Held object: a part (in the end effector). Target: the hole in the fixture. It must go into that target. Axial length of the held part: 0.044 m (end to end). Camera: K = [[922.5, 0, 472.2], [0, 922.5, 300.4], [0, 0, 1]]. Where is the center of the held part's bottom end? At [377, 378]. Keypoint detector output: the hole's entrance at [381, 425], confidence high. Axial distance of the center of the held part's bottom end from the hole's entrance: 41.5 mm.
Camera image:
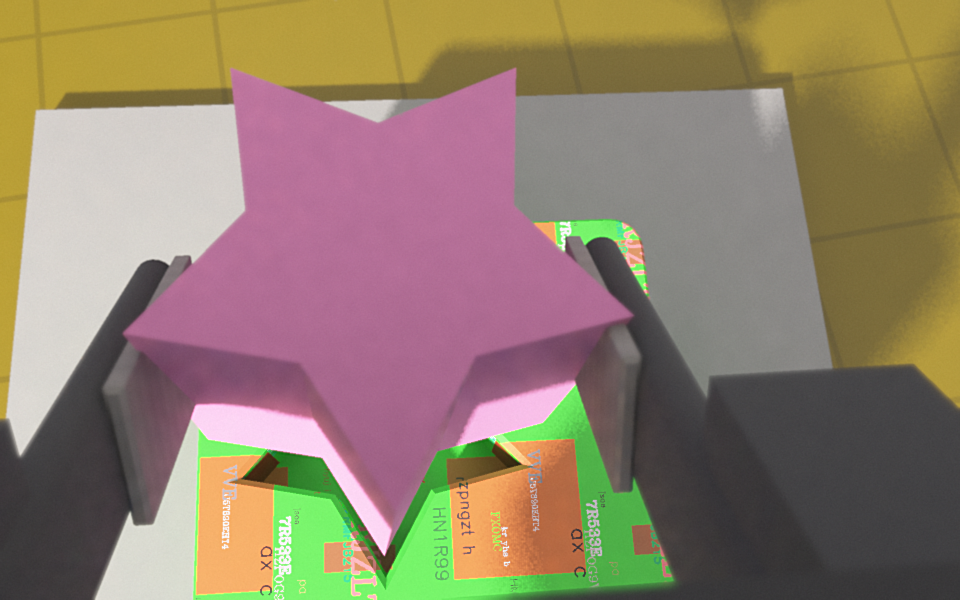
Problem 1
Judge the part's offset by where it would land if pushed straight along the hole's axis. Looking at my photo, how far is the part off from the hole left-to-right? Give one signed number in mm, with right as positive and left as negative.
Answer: +1.7 mm
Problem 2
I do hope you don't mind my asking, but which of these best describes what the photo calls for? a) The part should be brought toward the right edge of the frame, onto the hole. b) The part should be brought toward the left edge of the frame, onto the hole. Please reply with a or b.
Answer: b
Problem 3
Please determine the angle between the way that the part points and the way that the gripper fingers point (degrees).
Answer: 45.3°
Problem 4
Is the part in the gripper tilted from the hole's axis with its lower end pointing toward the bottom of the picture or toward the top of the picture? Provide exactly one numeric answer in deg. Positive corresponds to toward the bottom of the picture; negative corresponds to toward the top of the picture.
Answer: 1.9
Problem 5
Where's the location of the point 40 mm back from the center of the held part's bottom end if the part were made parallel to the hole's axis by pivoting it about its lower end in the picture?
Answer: [352, 277]
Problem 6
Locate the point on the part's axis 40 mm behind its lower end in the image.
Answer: [383, 264]
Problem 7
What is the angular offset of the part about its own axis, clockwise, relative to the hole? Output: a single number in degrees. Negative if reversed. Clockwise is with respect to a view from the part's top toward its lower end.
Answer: -0.8
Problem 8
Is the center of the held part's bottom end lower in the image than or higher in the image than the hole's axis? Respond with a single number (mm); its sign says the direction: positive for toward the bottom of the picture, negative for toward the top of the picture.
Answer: 1.2
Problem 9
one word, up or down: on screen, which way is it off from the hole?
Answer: down
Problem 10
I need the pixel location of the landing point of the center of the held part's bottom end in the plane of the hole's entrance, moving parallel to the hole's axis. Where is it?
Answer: [390, 432]
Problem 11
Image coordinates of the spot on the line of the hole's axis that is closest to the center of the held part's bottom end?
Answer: [364, 369]
